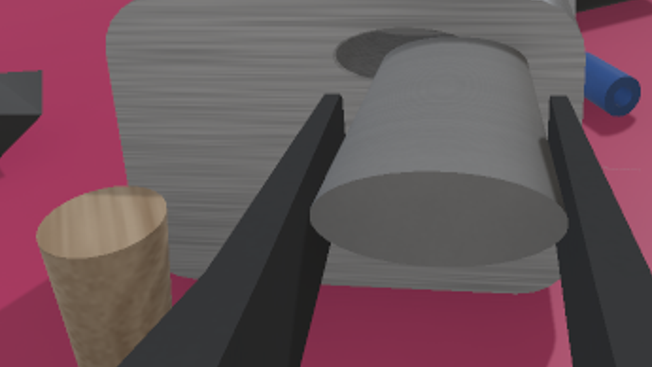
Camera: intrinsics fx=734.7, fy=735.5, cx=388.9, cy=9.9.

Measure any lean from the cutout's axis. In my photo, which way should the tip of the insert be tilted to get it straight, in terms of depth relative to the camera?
Toward the camera
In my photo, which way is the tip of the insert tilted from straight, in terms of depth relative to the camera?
Away from the camera
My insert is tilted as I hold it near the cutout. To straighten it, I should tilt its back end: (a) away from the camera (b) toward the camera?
a
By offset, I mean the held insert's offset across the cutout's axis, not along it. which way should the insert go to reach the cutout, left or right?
left
